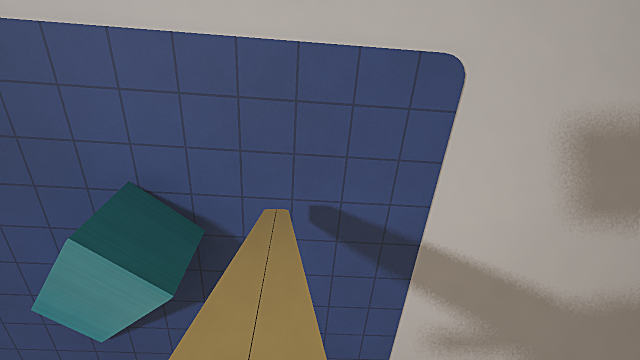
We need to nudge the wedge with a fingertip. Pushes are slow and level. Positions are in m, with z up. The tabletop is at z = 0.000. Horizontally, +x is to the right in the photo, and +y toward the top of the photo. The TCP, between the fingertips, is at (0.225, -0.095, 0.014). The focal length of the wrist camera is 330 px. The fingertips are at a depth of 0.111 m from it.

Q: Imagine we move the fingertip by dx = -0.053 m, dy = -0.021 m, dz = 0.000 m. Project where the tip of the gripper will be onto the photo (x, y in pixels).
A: (136, 266)

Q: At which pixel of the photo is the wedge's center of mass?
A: (114, 273)

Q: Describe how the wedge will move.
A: It slides along with almost no turn.
